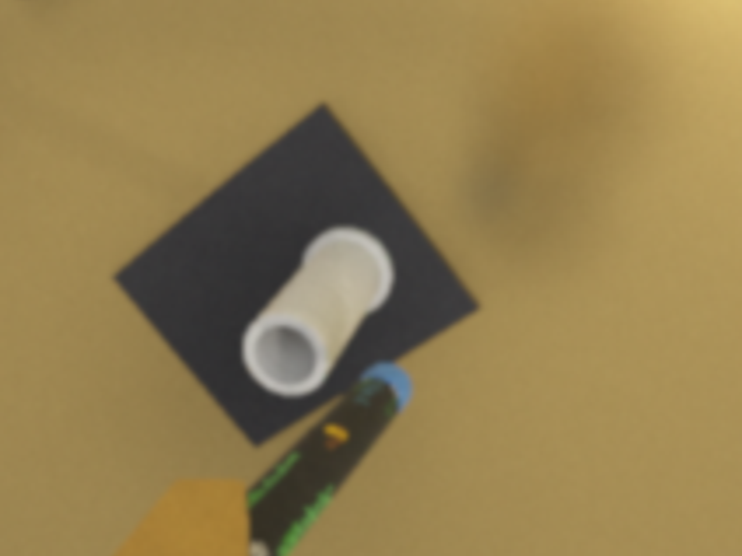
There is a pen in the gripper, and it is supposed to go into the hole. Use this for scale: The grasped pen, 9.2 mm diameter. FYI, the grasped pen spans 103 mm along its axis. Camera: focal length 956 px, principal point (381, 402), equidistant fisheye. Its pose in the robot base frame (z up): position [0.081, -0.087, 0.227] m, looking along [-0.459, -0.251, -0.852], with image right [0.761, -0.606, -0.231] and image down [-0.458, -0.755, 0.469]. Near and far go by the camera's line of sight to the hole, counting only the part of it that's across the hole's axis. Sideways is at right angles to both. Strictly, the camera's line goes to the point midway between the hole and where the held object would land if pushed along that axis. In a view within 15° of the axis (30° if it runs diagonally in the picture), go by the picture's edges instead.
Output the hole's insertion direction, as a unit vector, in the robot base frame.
[0.00, 0.00, -1.00]
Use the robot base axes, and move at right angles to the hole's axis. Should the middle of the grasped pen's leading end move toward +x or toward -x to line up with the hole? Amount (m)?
0.0175 m -x
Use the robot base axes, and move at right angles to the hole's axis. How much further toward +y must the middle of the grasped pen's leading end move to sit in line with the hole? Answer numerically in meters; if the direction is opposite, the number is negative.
0.0143
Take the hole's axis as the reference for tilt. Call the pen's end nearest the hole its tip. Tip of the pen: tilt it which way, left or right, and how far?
7° to the left
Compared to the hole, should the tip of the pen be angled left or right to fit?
Left.
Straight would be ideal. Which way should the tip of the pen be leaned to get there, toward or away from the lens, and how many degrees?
Toward the lens, 10°
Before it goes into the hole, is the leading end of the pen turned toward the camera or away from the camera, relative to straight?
away
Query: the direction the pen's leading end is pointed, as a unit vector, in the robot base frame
[-0.12, -0.17, -0.98]
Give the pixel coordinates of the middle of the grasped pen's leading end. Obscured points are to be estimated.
(388, 386)
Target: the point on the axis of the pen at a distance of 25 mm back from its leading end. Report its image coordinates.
(352, 427)
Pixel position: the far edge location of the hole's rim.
(271, 380)
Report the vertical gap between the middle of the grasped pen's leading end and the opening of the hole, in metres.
0.0072
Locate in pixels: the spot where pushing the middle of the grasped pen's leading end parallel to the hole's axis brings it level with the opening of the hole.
(397, 368)
